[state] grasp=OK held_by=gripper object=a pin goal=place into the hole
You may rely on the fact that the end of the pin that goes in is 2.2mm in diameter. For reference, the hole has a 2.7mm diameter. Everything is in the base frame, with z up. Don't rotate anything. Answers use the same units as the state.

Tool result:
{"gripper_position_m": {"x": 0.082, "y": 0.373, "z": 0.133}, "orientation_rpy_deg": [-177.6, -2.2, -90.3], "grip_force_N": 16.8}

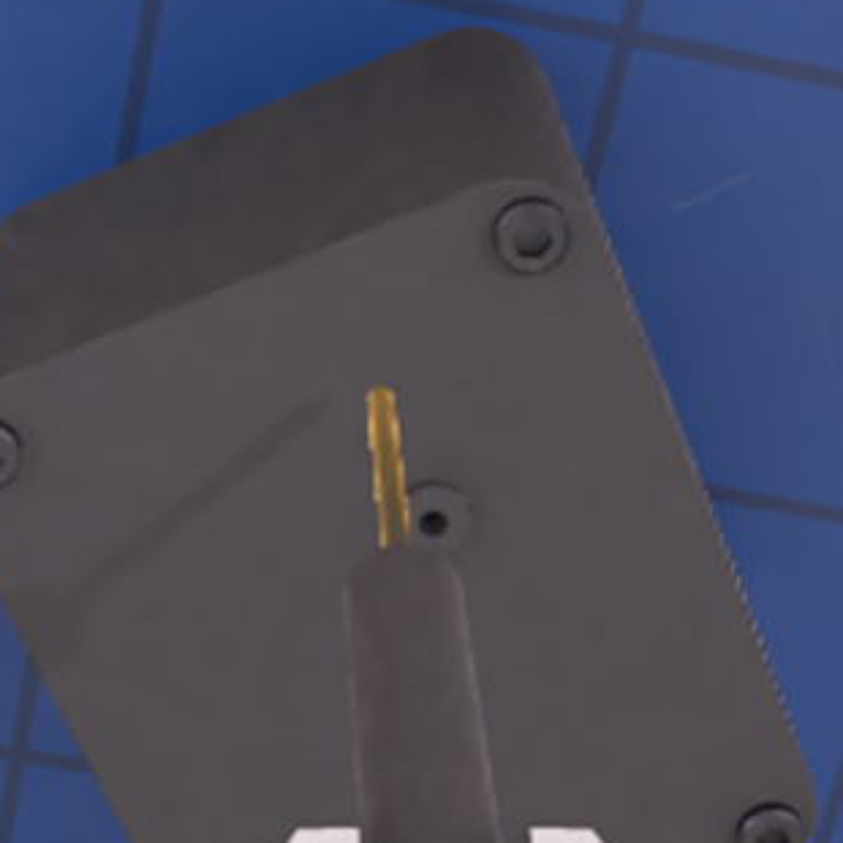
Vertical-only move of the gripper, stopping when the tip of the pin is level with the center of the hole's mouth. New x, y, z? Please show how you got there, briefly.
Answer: Now at {"x": 0.082, "y": 0.373, "z": 0.133}
Move by {"x": 0.000, "y": 0.000, "z": -0.004}
x: 0.082 + 0.000 = 0.082
y: 0.373 + 0.000 = 0.373
z: 0.133 - 0.004 = 0.129
Answer: {"x": 0.082, "y": 0.373, "z": 0.129}

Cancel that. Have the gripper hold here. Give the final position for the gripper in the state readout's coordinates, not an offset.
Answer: {"x": 0.082, "y": 0.373, "z": 0.133}
